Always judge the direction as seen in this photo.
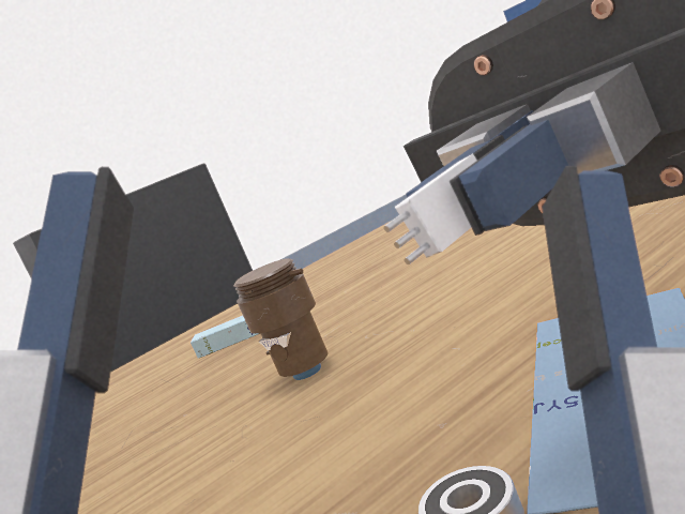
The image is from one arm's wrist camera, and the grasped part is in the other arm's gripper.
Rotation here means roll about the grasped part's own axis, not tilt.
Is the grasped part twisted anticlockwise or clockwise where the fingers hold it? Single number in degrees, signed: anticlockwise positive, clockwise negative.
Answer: 7.9
